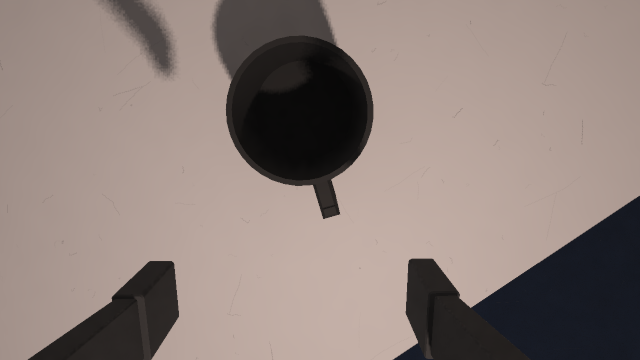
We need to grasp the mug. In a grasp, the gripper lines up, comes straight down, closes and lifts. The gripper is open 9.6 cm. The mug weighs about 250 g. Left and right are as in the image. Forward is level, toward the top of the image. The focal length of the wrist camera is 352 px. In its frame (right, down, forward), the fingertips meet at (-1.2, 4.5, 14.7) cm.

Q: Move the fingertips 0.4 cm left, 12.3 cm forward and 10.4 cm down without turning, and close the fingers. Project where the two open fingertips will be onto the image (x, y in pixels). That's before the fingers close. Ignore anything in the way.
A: (217, 27) and (369, 27)

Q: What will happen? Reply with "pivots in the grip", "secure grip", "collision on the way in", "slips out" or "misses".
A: slips out
